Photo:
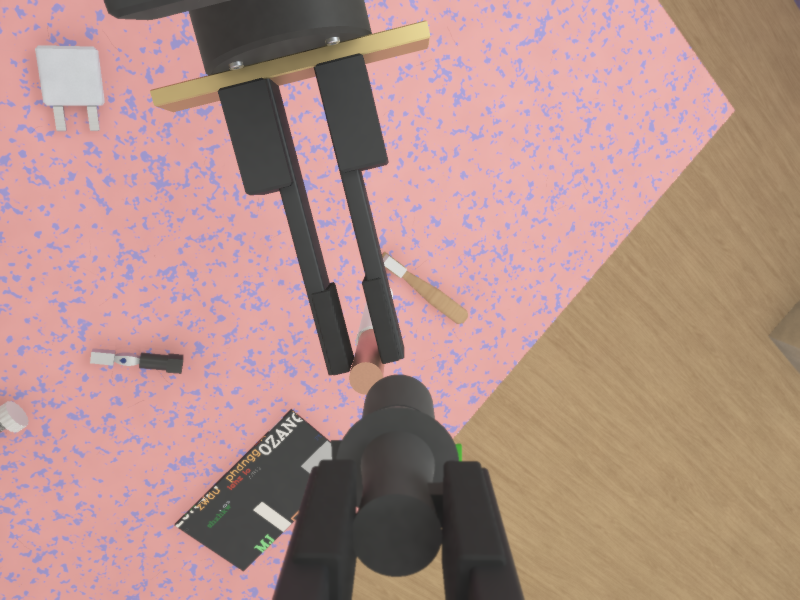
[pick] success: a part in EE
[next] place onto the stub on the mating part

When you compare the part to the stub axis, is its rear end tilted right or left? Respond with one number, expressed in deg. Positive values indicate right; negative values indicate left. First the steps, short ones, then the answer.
Leading end at [398, 407]
50 mm back along its center line: [397, 494]
If it were straight, that would be at [397, 494]
The difference has a component of 0.0 px left
At about 4.86 px/mm, that's 0.0 / 4.86 = 0.0 mm
Its rear end leans asin(0.0 / 50) = 0° that way
So: 0
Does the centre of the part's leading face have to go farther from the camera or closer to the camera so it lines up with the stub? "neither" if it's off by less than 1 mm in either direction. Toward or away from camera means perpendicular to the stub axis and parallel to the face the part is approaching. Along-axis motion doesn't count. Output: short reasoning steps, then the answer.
Leading end at [398, 407], stub at [366, 378]
Gap along the axis ≈ 56.2 mm
Pushed straight on, it lands at [399, 351]
Its miss has a component of 29.8 px closer to the camera
Scale that way ≈ 2.62 px/mm
Offset = 29.8 / 2.62 = 11.4 mm
So: farther
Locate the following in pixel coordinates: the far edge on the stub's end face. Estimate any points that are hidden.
[364, 394]
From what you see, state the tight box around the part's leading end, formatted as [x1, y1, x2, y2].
[364, 374, 433, 439]
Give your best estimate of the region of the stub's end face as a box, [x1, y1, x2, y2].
[349, 362, 382, 394]
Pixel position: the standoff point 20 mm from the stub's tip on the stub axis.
[362, 397]
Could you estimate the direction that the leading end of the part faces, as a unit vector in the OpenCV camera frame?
[0.00, -0.21, 0.98]
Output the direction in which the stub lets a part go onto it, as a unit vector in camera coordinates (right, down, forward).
[0.00, -0.21, 0.98]
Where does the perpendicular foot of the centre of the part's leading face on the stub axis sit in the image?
[355, 441]
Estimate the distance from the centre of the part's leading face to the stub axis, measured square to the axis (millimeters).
16.0 mm
